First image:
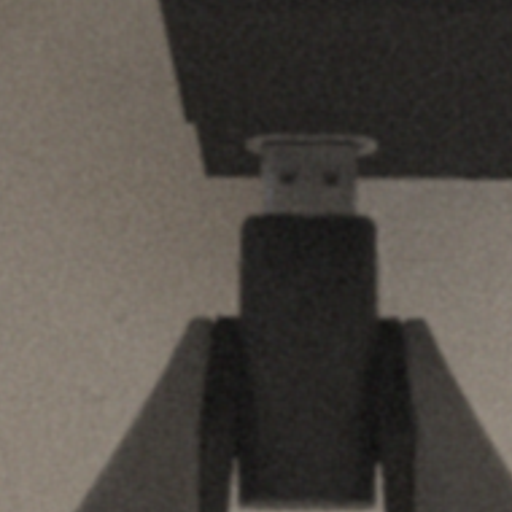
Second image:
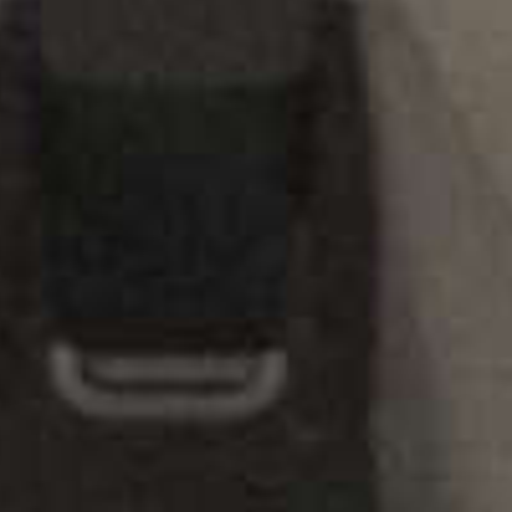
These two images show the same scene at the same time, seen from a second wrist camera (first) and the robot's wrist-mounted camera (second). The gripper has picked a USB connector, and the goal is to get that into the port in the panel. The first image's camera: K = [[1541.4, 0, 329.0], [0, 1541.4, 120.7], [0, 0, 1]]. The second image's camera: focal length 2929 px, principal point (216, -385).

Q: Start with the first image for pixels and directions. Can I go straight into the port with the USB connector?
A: Yes. It's lined up and straight, so push it straight in.
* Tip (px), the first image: (309, 147)
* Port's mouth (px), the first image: (312, 145)
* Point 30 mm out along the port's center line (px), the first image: (308, 496)
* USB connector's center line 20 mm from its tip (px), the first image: (307, 375)
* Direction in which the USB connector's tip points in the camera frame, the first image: [0.00, -0.94, 0.33]
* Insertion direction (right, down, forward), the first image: [0.00, -0.94, 0.34]
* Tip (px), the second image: (173, 360)
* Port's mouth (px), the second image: (168, 363)
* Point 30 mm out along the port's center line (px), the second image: (171, 24)
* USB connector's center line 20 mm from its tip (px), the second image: (174, 146)
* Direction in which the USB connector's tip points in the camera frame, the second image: [-0.01, 0.66, 0.75]
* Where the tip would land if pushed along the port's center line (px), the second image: (173, 362)
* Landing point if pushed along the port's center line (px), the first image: (309, 145)

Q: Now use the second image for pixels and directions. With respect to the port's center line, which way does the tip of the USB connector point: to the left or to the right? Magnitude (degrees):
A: 0 degrees
